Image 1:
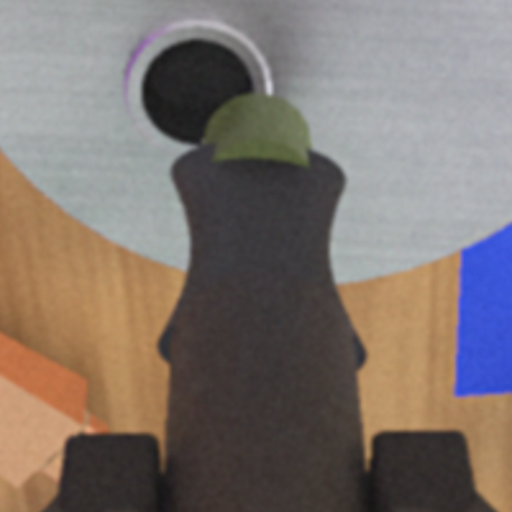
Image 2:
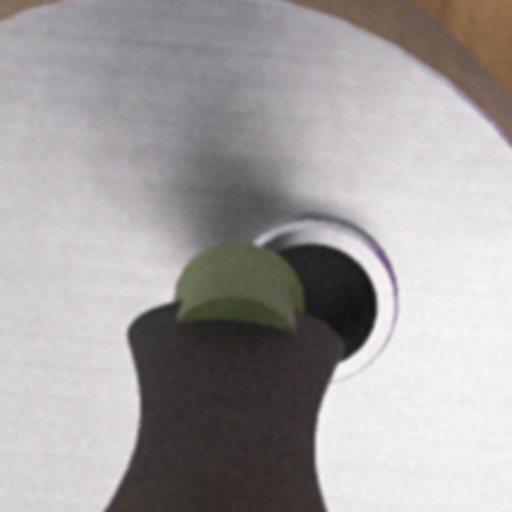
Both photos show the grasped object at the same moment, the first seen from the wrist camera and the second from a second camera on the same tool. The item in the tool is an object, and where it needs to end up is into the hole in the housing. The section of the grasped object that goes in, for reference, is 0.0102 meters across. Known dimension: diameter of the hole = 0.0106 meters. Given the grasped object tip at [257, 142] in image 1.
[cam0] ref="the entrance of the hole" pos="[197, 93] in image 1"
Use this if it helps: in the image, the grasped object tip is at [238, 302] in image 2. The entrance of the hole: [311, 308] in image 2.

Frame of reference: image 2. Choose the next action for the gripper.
Tilt the object's rear end 3° nearer to the camera, pivoting on its tip. Shift the object 5.8 mm to the right and 2.0 mm further from the camera. Then slide it straight in.
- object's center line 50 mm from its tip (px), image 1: [264, 464]
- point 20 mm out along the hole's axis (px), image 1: [197, 202]
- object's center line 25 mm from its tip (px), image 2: [223, 471]
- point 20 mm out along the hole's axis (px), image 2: [306, 419]
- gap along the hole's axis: 5.2 mm
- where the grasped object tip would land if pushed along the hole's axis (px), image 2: [242, 277]
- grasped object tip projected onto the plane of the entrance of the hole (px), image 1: [256, 116]
